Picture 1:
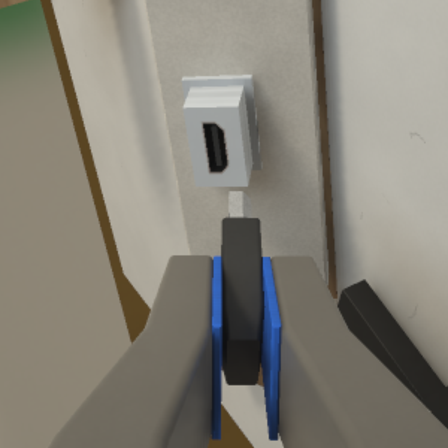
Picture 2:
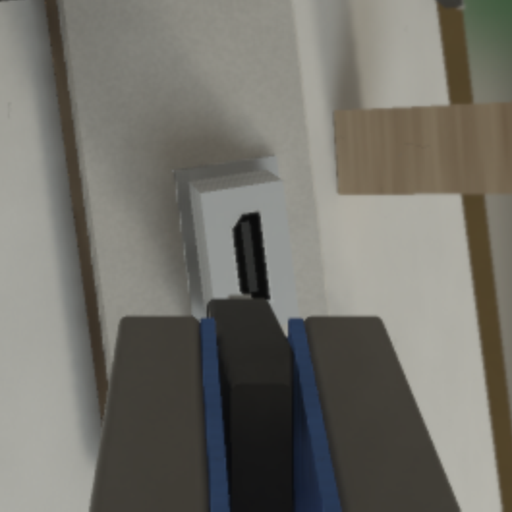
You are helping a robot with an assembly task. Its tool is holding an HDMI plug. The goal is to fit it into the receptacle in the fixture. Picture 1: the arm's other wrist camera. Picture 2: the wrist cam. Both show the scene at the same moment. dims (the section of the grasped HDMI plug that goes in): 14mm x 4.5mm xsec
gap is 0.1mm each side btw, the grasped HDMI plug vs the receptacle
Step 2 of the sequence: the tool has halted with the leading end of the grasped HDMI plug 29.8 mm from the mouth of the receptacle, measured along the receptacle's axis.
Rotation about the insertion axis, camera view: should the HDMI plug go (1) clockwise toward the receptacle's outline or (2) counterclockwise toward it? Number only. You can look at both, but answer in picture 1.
2

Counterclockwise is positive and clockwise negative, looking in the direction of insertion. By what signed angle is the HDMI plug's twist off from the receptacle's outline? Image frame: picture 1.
-8°

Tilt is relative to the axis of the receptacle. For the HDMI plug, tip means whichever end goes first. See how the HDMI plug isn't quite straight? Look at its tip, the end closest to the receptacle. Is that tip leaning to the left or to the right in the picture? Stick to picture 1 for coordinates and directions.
Left

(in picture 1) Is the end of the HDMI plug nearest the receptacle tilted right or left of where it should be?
left

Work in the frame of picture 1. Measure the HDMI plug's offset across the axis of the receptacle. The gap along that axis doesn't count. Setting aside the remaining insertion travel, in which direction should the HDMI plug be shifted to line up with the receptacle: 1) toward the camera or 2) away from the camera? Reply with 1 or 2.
2

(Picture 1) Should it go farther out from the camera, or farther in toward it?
Farther out from the camera, 6 mm.

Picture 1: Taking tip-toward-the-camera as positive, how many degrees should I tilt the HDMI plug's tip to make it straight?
-3 degrees
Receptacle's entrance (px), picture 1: x=216, y=148
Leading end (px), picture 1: x=239, y=215
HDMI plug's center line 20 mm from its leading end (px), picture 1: x=241, y=289
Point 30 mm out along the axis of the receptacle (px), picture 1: x=193, y=225
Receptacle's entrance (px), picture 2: x=250, y=258
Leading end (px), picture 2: x=232, y=350
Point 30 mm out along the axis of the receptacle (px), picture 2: x=307, y=317
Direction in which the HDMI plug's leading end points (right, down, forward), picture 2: [0.00, 0.03, 1.00]
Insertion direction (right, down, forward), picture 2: [-0.15, -0.05, 0.99]
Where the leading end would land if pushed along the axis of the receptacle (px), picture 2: x=189, y=284
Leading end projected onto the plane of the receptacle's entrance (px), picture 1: x=256, y=138
